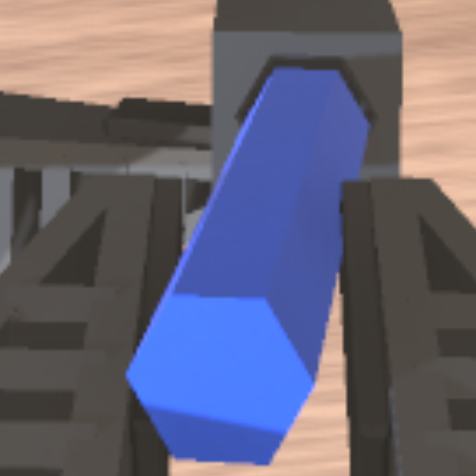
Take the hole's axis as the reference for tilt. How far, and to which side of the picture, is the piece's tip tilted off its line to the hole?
8° to the right

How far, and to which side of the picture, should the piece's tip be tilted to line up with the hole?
8° to the left
